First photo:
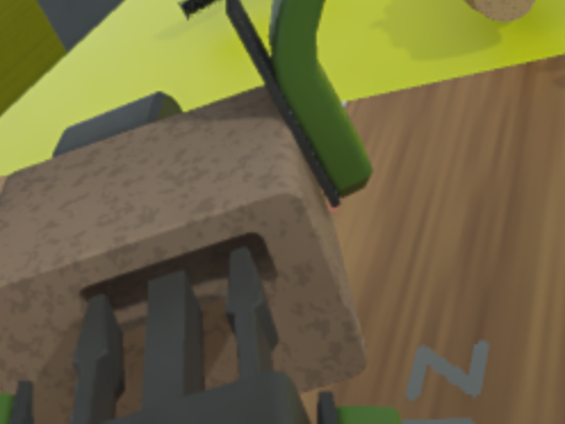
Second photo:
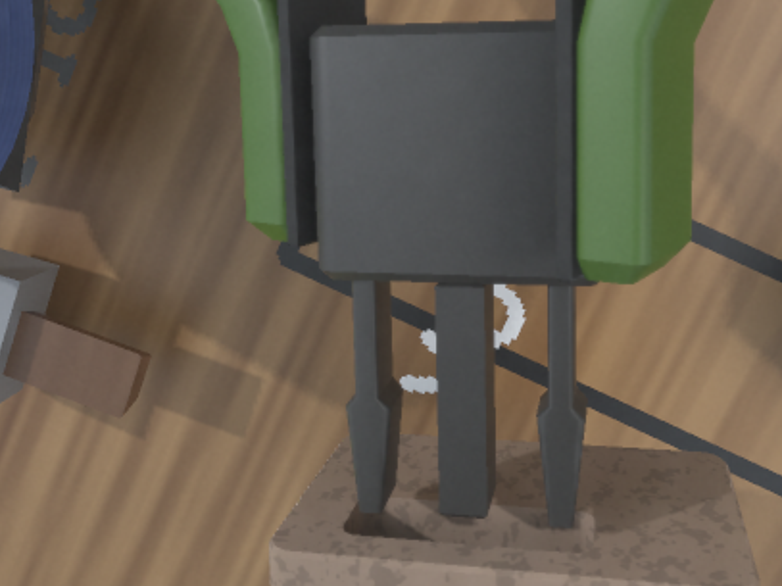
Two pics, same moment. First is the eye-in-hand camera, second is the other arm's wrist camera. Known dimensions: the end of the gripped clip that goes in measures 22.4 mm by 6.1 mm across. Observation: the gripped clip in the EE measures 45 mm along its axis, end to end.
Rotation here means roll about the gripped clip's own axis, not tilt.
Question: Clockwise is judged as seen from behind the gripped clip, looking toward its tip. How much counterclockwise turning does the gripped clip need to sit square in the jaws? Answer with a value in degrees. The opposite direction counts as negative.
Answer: -22
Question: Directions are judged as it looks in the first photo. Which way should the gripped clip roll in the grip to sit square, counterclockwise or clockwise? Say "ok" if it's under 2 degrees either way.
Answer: clockwise
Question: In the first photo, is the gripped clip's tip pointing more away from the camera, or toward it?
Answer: away
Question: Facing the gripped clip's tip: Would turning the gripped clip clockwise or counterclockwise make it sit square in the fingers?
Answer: counterclockwise
